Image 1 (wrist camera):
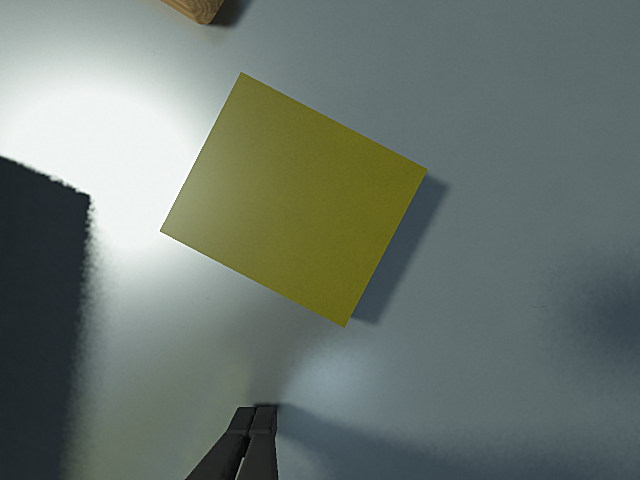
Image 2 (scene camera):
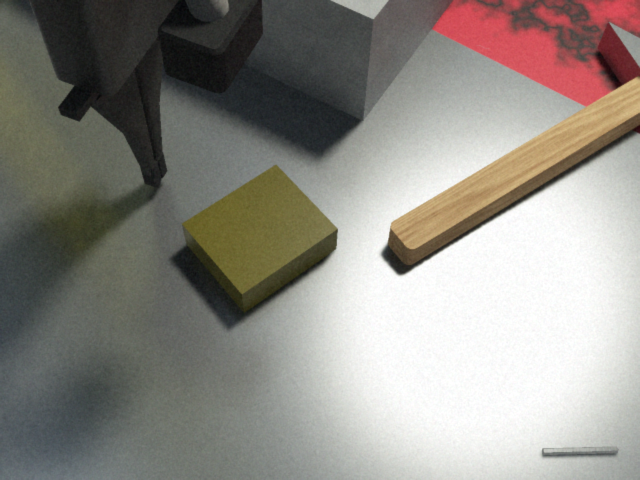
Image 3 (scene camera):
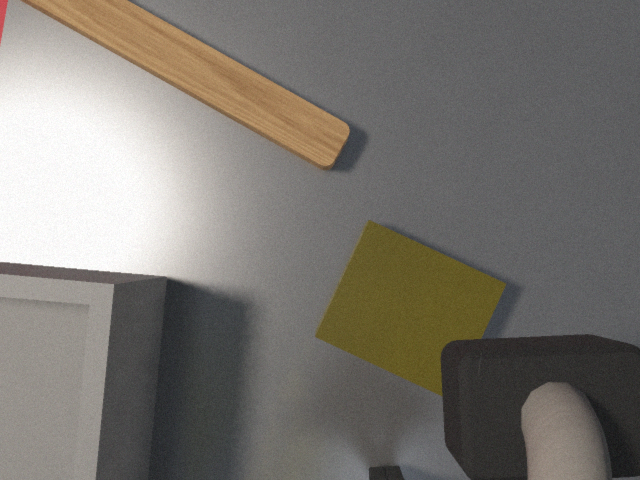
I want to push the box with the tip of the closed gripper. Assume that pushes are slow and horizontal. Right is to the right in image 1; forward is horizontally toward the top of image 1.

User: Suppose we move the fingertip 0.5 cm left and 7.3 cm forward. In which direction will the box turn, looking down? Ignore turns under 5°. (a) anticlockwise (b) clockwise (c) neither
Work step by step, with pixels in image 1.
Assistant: The push goes from [257, 418] to [239, 190].
In image 1, it goes mostly up.
The center of mass is at [295, 202].
The push's line passes left of the center of mass.
Pushing up, left of the center of mass, turns it clockwise.
Answer: b

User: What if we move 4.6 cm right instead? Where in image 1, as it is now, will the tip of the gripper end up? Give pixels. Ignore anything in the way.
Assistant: [400, 419]

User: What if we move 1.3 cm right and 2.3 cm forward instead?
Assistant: [296, 348]
